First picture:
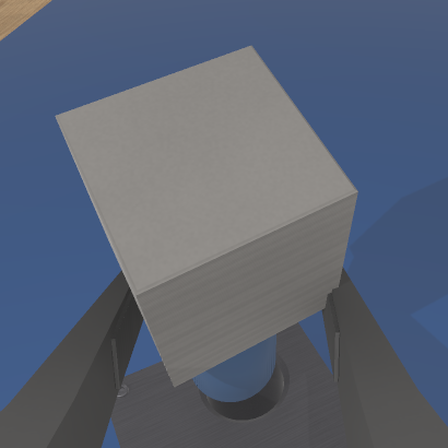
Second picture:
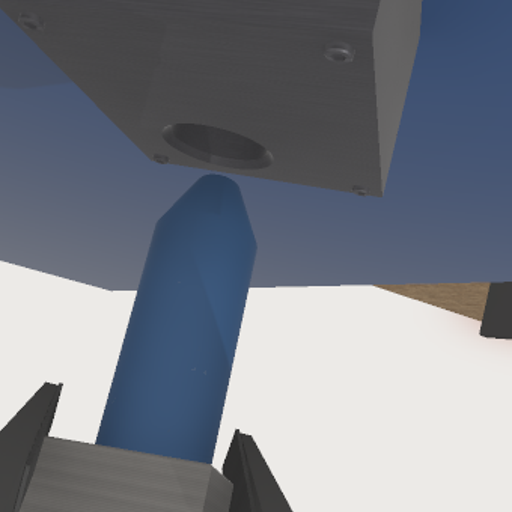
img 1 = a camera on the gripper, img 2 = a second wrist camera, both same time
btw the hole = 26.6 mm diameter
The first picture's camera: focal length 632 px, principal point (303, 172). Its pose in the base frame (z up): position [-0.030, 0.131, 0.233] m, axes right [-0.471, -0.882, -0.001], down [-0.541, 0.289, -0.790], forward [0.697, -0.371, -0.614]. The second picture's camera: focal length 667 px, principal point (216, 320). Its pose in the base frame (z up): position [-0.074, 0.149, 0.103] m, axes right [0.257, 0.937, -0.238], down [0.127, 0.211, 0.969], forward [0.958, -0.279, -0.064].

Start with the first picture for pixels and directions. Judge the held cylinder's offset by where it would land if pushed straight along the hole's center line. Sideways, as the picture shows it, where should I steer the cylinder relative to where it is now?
Further right
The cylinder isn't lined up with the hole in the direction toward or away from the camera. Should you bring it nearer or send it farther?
Farther
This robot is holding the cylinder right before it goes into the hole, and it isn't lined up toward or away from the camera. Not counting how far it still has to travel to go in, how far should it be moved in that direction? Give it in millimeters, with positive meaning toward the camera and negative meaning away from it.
-4.7 mm
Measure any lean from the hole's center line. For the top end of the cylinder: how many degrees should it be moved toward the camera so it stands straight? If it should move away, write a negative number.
-17°
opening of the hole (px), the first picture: (244, 380)
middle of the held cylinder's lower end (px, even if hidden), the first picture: (234, 373)
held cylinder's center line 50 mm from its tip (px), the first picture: (225, 312)
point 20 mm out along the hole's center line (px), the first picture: (240, 343)
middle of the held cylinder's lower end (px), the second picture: (218, 187)
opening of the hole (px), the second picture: (217, 148)
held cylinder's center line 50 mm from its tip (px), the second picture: (174, 369)
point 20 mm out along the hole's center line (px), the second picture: (199, 220)
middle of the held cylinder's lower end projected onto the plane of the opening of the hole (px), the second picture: (229, 145)
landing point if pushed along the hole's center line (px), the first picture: (237, 394)
